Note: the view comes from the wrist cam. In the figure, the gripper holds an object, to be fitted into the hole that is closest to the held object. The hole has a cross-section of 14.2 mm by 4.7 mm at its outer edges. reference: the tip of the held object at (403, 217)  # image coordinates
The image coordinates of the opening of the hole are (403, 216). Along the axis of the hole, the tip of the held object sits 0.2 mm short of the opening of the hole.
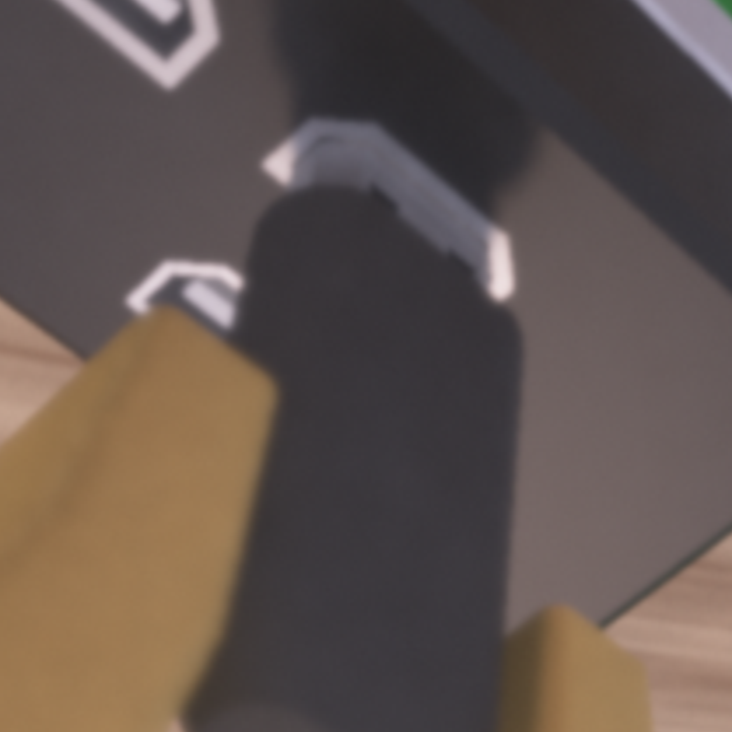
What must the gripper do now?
It's lined up and straight, so push it straight in.
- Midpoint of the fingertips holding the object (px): (336, 572)
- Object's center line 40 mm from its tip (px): (336, 642)
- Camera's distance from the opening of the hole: 14.2 cm
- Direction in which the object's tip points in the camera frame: [-0.05, -0.64, 0.77]
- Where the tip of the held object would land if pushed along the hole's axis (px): (403, 216)
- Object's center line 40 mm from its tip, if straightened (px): (336, 642)
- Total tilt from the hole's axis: 0.0°
